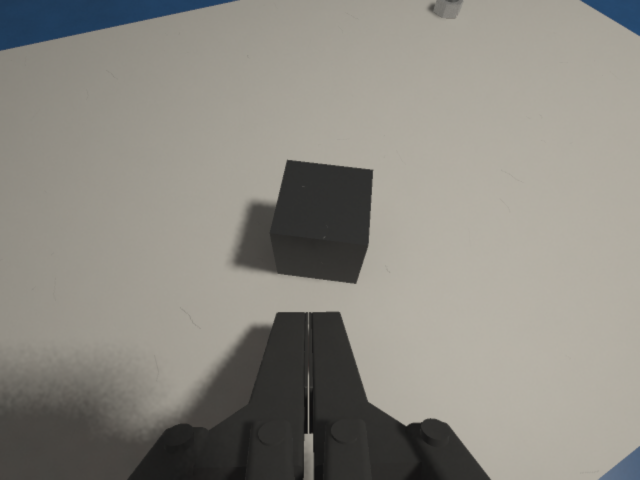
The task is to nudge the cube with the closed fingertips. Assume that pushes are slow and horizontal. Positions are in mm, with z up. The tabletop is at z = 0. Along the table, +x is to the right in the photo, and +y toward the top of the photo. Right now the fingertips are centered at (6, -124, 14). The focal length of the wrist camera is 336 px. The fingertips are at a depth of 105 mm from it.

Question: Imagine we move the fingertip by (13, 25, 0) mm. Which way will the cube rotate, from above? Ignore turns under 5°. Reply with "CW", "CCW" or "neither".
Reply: CCW

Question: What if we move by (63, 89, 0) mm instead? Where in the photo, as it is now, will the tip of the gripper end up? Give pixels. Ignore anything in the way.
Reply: (452, 132)

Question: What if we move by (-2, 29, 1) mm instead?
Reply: (303, 245)

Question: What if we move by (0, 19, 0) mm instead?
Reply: (309, 273)

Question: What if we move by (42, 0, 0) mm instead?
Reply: (440, 330)
